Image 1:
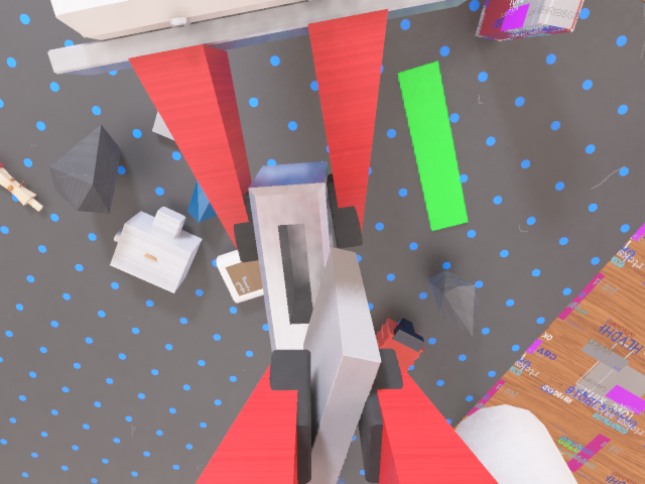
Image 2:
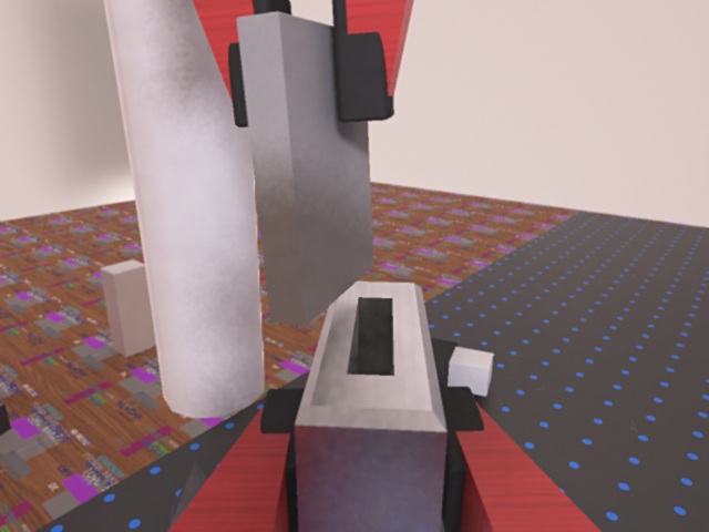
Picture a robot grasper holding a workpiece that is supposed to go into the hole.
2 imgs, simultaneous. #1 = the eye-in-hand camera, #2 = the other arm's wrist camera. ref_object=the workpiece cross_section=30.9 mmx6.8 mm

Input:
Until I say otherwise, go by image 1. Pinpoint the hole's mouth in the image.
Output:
[296, 276]
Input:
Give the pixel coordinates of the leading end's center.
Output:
[328, 299]
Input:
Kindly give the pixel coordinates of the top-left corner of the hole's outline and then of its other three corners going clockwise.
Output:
[277, 225], [304, 223], [314, 323], [289, 324]
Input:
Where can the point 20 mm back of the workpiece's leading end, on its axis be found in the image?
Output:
[331, 342]
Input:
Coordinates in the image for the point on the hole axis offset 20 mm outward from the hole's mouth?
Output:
[289, 314]
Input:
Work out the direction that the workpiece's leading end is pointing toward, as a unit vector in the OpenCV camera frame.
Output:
[-0.02, -0.37, 0.93]
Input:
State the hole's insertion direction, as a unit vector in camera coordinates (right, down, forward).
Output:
[0.04, -0.37, 0.93]
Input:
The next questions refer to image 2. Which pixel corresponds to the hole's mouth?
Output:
[373, 330]
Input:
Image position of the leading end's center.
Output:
[328, 291]
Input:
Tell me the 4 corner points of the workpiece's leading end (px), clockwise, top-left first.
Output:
[270, 322], [345, 264], [373, 267], [306, 327]
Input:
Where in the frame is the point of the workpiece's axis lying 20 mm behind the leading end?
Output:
[321, 186]
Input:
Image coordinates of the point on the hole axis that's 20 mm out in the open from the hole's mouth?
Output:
[375, 223]
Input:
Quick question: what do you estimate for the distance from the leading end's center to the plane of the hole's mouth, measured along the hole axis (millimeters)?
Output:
5.4 mm
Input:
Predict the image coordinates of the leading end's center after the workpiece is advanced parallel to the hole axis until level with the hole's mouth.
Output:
[329, 317]
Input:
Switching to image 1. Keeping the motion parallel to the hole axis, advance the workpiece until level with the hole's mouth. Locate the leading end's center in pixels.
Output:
[328, 290]
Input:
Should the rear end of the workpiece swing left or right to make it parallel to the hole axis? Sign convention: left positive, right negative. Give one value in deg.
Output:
3.0
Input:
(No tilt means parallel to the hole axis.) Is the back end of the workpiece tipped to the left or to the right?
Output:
right
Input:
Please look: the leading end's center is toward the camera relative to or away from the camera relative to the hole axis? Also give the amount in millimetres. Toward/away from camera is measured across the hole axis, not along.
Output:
away, 3.4 mm
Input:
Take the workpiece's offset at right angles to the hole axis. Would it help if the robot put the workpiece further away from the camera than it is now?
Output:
No
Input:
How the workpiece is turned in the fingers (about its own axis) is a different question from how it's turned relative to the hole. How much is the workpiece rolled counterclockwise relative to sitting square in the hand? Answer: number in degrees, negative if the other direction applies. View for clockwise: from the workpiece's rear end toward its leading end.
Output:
-14.2
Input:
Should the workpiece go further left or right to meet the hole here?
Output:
left
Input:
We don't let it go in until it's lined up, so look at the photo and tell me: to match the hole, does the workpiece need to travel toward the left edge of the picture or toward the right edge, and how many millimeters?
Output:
Toward the left edge, 9.5 mm
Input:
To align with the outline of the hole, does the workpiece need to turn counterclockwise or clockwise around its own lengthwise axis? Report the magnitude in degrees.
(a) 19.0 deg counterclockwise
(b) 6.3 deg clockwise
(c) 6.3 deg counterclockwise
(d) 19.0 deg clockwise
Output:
a
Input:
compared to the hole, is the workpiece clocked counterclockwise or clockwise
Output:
clockwise
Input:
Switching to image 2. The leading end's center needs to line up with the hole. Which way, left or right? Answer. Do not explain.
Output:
right
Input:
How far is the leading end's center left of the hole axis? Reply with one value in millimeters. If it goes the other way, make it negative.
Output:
8.3
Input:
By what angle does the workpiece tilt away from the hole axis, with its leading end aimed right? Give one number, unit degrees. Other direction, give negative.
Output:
3.1
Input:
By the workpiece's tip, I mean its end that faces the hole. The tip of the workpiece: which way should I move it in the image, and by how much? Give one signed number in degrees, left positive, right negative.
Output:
3.1°
